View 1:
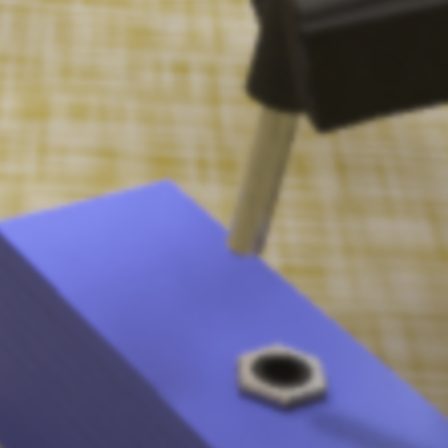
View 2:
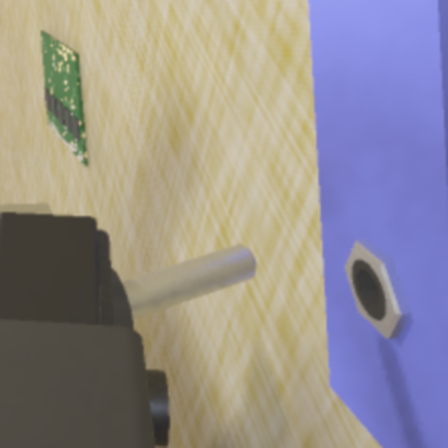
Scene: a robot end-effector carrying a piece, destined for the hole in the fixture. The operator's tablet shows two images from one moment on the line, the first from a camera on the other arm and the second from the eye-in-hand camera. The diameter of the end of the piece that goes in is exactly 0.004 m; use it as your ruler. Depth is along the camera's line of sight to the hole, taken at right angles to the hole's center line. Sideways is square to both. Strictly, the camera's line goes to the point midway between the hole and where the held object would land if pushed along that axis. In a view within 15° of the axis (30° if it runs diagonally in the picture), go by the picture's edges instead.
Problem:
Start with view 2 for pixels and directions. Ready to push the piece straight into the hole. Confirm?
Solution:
Not yet. Tilt the piece's rear end 6° up in the image and 5° away from the camera, pivoting on its tip. Move the piece 5.5 mm down in the image and 0.9 mm towards the camera. Then slide it straight in.
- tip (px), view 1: (243, 251)
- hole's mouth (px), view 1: (281, 370)
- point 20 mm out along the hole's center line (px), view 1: (304, 209)
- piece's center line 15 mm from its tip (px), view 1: (277, 122)
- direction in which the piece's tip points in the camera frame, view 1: [-0.18, 0.84, 0.52]
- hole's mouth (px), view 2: (368, 289)
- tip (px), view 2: (249, 259)
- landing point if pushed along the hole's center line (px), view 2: (347, 240)
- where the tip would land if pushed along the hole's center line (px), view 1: (230, 359)

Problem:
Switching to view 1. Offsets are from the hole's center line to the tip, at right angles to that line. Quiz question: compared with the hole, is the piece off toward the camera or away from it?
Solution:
Away from it
